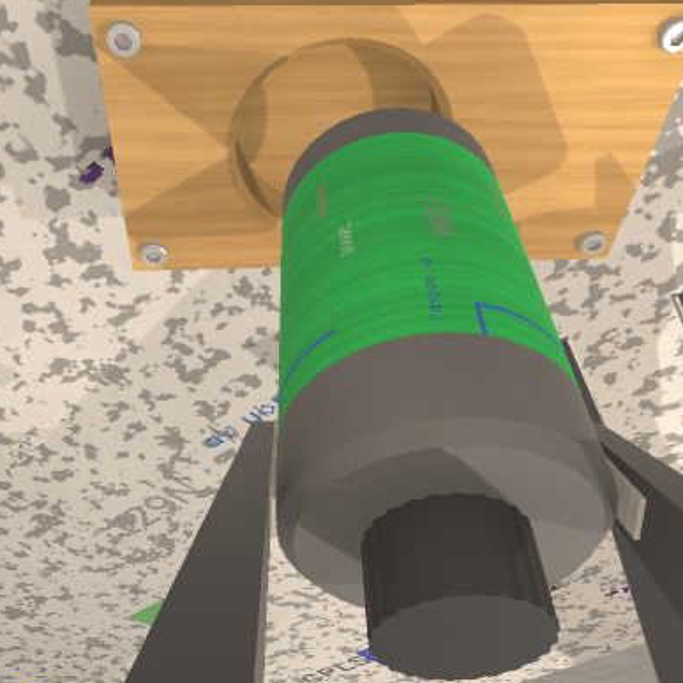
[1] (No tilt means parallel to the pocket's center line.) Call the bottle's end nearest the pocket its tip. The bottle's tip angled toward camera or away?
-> away

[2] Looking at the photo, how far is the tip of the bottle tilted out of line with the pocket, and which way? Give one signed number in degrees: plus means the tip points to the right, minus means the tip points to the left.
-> 3.2°

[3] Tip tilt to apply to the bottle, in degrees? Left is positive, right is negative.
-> +3.2°

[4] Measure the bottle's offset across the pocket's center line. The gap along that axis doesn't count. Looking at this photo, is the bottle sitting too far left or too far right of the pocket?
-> It's sitting too far right.
